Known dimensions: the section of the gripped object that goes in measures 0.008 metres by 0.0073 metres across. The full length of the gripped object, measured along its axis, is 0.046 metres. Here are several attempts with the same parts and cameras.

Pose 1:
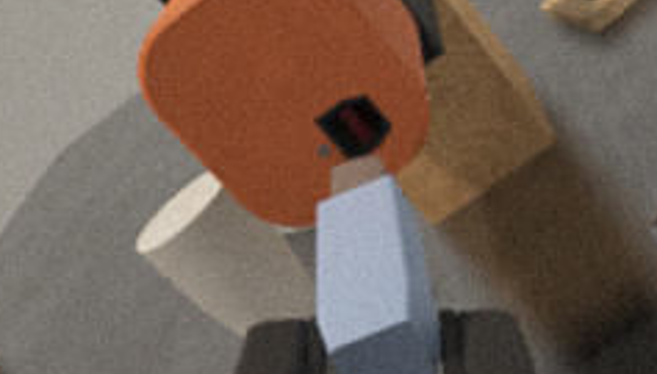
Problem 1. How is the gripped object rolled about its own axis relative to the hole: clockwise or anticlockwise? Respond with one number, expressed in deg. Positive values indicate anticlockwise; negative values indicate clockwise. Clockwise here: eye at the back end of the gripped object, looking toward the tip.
-15
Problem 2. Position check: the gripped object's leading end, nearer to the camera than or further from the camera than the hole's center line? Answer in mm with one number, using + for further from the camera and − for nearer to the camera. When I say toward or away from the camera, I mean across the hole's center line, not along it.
2
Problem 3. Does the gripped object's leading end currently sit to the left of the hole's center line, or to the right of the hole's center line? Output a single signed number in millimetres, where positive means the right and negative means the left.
1
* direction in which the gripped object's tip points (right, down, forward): [-0.11, -0.33, 0.94]

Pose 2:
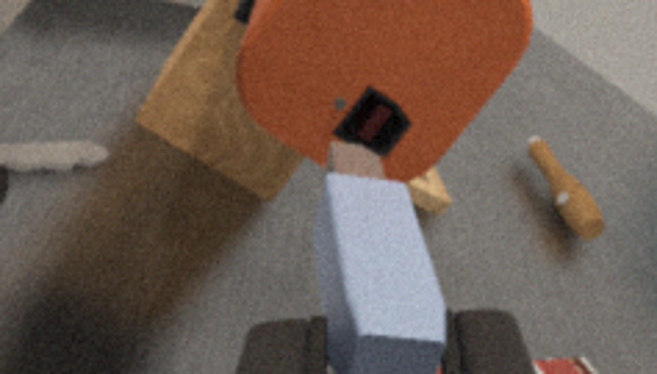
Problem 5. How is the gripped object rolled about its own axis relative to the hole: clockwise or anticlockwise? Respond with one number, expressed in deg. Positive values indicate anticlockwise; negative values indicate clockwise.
23
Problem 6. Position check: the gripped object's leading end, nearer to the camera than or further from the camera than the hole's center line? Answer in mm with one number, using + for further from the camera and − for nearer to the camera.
1
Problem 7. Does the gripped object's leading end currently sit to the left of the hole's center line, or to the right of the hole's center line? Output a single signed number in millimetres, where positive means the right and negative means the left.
-4
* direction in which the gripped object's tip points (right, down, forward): [-0.17, -0.38, 0.91]

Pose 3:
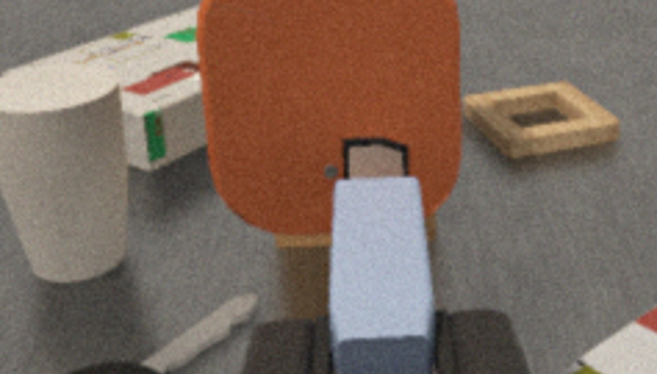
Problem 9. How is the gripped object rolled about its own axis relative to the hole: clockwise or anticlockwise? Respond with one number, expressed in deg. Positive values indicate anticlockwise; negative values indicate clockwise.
0
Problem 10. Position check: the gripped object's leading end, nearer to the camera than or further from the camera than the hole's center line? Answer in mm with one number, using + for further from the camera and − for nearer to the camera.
0
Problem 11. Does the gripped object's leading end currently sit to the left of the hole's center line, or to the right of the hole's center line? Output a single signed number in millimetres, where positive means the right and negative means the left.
0
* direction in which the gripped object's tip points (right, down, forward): [-0.07, -0.38, 0.92]

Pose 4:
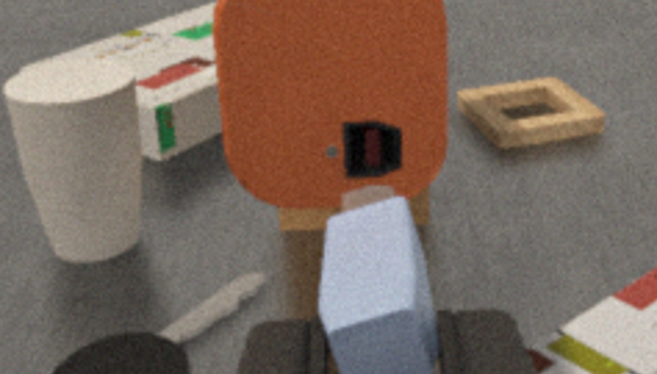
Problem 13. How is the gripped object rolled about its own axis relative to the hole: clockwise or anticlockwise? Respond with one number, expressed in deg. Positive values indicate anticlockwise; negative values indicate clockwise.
15
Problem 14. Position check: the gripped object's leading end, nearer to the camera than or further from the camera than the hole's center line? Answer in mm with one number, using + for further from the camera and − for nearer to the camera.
2
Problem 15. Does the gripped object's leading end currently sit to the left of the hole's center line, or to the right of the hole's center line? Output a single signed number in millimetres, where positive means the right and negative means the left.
0
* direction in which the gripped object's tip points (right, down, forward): [-0.07, -0.21, 0.98]

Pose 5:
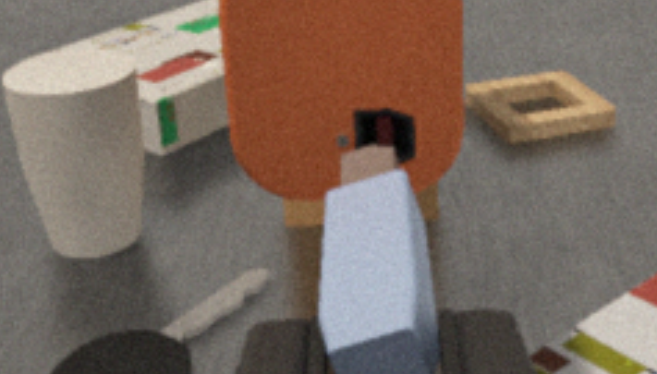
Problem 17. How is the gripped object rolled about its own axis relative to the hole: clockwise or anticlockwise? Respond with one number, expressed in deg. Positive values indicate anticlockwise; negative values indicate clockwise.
16
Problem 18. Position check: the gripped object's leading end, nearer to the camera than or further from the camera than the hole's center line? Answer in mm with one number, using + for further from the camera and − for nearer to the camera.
0
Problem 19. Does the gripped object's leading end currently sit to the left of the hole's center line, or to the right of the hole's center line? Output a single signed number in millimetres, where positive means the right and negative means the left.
-2
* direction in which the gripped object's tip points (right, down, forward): [-0.07, -0.38, 0.92]

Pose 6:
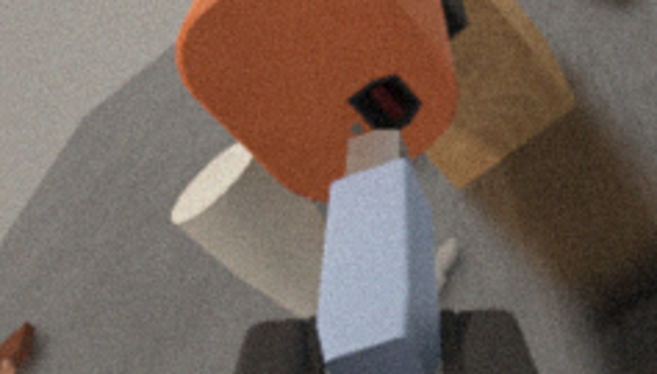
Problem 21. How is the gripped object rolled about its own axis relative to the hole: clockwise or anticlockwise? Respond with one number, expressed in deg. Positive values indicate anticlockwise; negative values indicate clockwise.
-18
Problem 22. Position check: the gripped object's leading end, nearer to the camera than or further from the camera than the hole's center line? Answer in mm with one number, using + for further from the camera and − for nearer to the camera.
-3
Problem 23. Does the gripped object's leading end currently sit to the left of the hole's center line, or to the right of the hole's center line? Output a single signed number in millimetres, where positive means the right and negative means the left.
-1
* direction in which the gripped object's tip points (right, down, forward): [-0.04, -0.45, 0.89]

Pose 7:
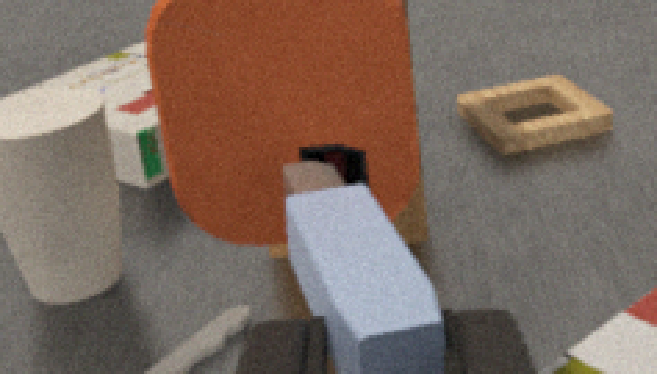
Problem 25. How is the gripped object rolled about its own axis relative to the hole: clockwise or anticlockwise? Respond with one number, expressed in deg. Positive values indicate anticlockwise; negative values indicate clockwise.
-4
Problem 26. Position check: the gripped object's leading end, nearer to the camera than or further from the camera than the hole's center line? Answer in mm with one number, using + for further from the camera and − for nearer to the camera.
1
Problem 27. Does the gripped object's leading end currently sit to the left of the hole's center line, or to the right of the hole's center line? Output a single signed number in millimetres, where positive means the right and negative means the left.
-4
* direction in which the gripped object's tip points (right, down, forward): [-0.32, -0.31, 0.89]
